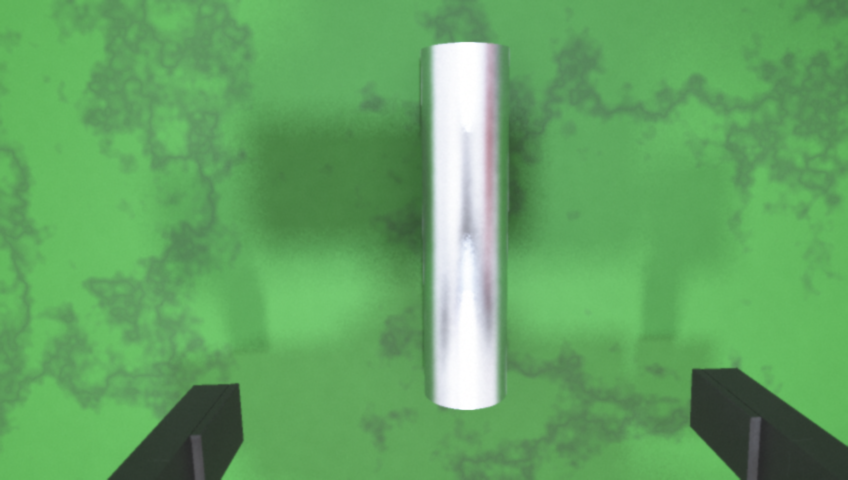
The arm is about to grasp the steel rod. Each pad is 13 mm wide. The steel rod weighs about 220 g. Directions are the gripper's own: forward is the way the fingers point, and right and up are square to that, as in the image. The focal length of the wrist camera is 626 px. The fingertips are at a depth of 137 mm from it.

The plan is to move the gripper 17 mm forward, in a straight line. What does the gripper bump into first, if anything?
Nothing

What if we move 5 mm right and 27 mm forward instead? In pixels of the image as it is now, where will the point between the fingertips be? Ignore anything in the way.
(476, 361)
